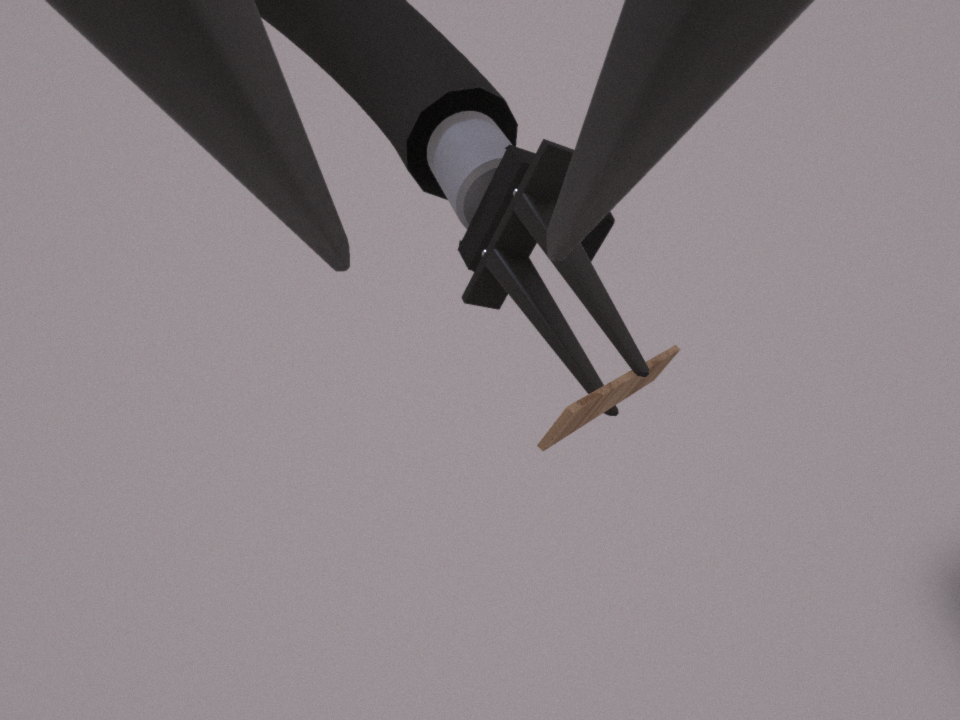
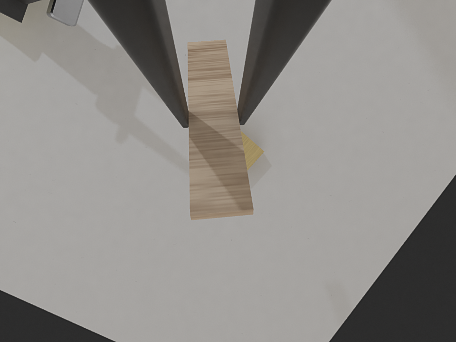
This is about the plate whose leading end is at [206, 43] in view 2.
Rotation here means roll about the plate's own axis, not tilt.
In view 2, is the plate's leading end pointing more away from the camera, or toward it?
away

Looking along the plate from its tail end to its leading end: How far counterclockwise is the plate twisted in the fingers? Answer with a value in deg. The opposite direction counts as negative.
+2
